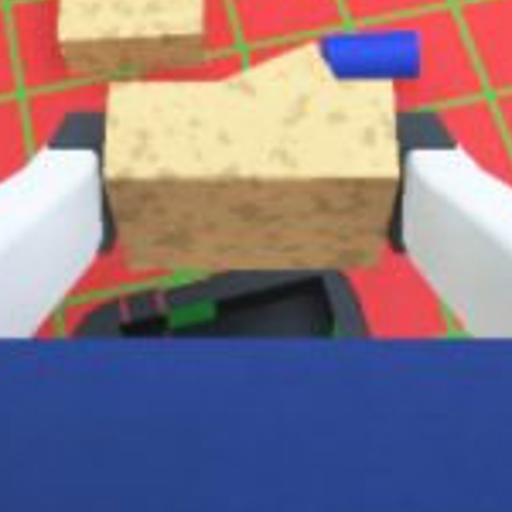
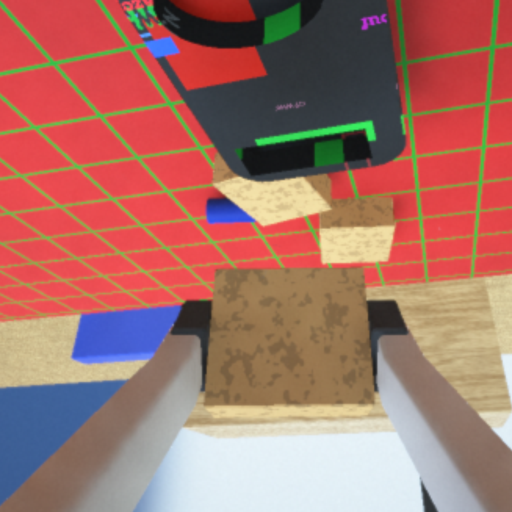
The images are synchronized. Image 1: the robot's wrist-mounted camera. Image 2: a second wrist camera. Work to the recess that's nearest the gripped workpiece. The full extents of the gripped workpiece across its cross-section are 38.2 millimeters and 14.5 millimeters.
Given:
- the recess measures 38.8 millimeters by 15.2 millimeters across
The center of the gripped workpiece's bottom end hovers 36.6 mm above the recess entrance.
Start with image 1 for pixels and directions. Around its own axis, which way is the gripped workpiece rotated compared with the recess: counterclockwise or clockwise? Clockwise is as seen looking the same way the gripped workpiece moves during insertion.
clockwise
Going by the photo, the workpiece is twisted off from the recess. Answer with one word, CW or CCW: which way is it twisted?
CW
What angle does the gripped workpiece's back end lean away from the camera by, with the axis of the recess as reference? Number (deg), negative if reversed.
0
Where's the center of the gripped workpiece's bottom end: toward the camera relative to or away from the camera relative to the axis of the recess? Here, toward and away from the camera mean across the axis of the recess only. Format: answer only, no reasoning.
away
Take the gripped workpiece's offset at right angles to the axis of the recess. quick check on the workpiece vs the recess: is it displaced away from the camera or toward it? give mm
away from the camera, 5.7 mm
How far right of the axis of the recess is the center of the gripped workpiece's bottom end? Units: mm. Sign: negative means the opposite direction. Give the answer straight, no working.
4.6
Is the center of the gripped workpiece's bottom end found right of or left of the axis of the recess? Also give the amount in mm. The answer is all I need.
right, 4.6 mm
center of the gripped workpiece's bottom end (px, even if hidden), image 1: (253, 227)
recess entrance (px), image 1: (231, 337)
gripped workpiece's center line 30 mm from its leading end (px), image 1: (250, 137)
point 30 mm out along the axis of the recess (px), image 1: (226, 278)
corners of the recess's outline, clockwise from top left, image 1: (119, 324), (321, 274), (344, 350), (135, 403)
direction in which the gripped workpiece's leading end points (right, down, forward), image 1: [0.01, 0.48, 0.88]
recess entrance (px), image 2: (304, 153)
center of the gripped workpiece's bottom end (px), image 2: (290, 278)
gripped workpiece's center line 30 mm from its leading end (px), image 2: (290, 398)
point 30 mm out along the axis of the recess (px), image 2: (305, 245)
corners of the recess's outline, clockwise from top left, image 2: (234, 149), (365, 128), (372, 158), (251, 176)
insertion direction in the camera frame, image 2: [-0.01, -0.83, 0.55]
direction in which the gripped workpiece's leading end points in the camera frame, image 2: [-0.01, -0.83, 0.56]
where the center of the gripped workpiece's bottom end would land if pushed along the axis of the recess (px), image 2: (290, 165)
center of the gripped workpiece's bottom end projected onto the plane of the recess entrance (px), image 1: (254, 306)
